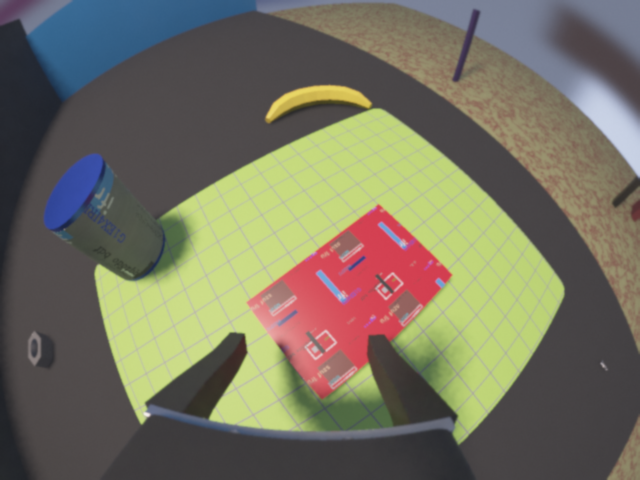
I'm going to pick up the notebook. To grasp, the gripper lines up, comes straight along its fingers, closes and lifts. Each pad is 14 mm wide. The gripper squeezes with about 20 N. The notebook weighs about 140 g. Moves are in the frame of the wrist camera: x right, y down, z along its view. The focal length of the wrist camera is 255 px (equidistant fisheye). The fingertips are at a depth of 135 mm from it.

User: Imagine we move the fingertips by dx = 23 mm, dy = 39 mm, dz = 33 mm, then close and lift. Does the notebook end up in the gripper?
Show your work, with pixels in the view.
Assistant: Open fingertips: (293, 374) and (387, 372)
Their height above the table: 10 mm
Way in: clear.
The fingers overlap it by 8 mm from their tips.
They meet a corner or a slope.
That's too steep for friction to hold.
Answer: No.

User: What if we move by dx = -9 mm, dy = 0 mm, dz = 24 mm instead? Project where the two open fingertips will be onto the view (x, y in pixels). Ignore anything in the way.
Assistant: (243, 328) and (346, 331)

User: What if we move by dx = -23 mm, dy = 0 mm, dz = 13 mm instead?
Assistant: (218, 333) and (326, 338)

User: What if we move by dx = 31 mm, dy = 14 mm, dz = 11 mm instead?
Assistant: (301, 359) and (410, 355)

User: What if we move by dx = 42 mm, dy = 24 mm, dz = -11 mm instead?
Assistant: (319, 391) and (436, 382)

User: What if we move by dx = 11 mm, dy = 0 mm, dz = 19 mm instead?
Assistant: (271, 333) and (379, 333)

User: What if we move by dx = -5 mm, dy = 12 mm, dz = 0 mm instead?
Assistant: (240, 360) and (358, 364)

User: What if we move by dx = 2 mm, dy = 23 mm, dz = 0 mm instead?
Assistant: (253, 376) and (368, 378)
